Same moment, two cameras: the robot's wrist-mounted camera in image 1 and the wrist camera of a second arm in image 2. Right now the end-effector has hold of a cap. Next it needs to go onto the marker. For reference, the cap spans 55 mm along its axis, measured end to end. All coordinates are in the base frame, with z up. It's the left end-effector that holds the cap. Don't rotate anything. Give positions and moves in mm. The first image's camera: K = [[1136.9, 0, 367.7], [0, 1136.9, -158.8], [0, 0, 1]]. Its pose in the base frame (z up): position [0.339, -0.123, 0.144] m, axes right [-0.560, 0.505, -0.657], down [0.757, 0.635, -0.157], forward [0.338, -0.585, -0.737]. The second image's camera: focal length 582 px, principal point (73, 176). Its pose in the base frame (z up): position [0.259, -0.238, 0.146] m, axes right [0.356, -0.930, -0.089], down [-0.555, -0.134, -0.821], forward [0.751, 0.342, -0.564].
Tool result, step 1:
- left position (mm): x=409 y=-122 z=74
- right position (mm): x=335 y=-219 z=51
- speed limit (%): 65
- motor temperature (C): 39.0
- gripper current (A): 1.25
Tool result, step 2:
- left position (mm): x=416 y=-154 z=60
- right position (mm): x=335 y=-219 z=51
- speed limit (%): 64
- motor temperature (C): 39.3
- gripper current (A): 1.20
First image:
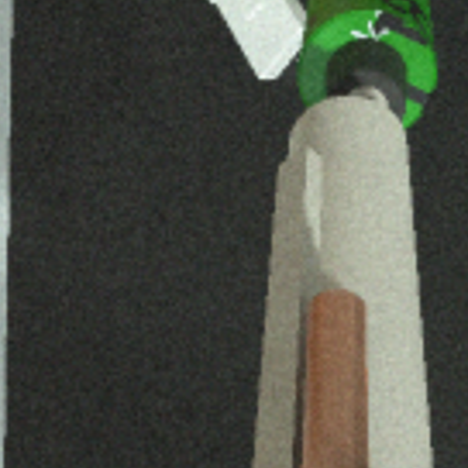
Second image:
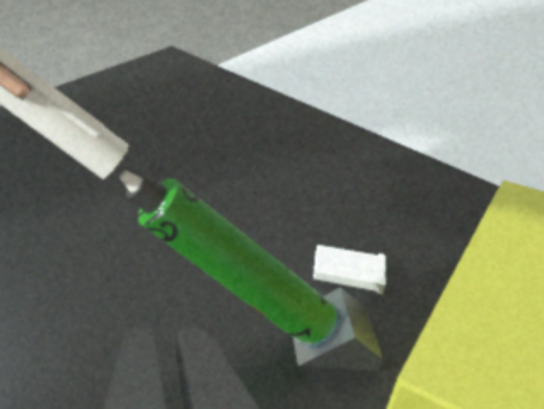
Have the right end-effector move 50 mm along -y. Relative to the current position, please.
x=0 y=-50 z=0
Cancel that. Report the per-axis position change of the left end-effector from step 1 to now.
x=7 y=-32 z=-14
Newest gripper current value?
1.20 A
